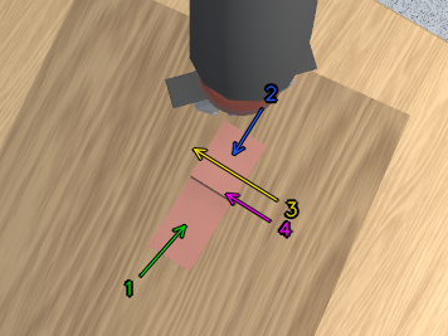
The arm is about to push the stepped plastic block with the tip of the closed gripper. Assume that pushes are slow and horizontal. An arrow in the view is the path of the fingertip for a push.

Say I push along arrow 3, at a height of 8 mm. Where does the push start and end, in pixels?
From (276, 200) to (194, 149)

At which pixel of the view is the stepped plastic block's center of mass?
(213, 186)

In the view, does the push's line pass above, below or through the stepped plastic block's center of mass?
Above it

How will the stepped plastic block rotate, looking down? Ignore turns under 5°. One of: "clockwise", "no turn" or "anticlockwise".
anticlockwise
